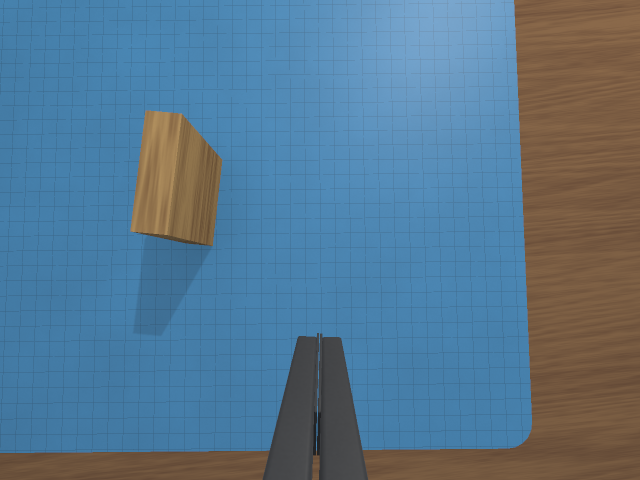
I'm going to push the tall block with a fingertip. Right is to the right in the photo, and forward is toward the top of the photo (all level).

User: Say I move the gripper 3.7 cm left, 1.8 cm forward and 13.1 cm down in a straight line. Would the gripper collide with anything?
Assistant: No.
